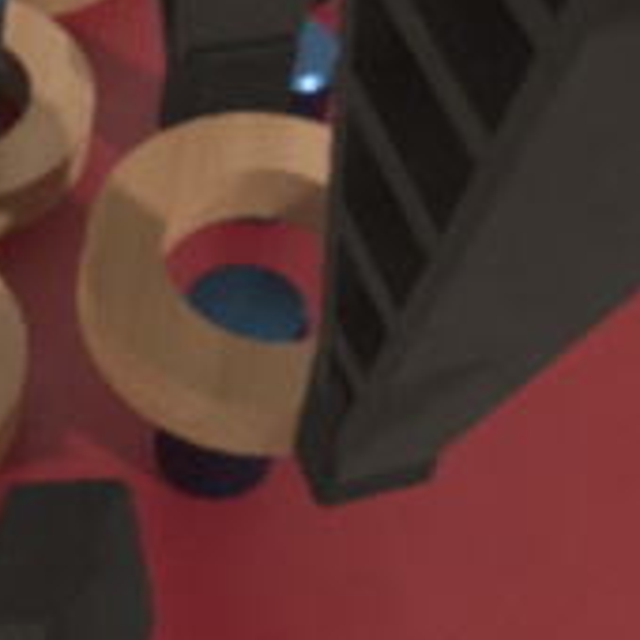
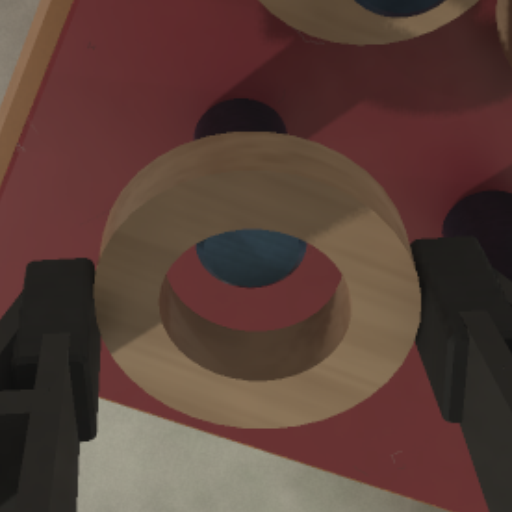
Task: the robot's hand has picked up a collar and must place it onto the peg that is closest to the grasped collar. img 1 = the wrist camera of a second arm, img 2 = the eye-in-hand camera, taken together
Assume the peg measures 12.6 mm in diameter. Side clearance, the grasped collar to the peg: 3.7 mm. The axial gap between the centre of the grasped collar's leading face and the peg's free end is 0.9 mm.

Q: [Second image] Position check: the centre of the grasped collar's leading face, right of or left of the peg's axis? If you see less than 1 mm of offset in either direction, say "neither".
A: neither
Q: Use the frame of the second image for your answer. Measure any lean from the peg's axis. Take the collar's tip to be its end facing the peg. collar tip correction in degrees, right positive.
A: -3
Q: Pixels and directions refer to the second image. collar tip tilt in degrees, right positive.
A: 3
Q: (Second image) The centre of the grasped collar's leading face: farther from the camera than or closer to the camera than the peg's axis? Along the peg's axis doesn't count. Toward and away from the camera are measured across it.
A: Farther
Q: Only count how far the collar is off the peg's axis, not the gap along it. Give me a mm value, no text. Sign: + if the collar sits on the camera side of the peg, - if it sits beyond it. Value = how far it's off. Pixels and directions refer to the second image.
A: -1.0
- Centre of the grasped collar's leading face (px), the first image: (258, 299)
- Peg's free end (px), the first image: (247, 308)
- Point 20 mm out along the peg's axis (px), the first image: (280, 170)
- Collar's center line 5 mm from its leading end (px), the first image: (266, 268)
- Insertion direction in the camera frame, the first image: [-0.24, 0.74, 0.63]
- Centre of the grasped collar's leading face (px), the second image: (253, 261)
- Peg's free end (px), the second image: (251, 249)
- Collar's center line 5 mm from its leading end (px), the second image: (253, 291)
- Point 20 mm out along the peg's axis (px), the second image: (265, 384)
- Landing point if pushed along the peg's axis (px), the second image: (252, 255)
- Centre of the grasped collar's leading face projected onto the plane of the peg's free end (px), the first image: (256, 305)
